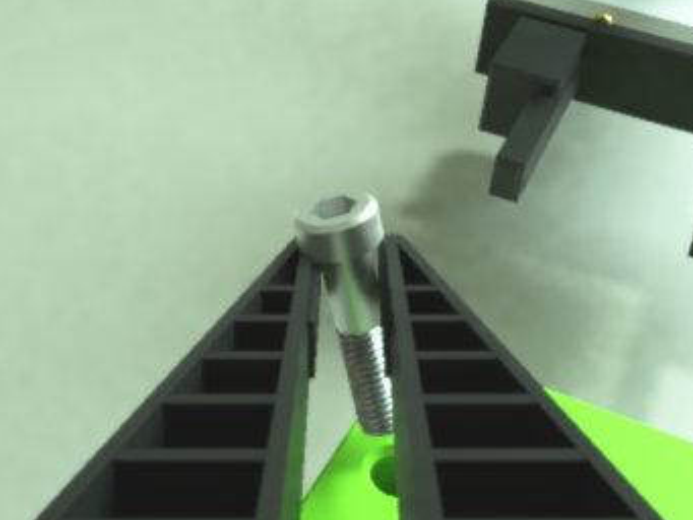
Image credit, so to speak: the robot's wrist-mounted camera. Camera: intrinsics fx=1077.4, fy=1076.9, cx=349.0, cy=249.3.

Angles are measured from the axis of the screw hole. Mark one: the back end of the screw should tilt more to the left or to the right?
right

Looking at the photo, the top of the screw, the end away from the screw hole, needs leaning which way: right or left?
right

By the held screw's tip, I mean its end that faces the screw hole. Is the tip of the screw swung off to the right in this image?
Yes.

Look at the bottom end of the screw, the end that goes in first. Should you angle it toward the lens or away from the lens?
away

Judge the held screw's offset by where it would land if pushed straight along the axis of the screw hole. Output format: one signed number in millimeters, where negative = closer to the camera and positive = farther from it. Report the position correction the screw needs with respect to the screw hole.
-5.5

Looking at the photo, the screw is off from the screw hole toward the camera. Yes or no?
No

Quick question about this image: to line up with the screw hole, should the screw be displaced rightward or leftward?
It should be displaced rightward.

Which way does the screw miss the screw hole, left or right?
left
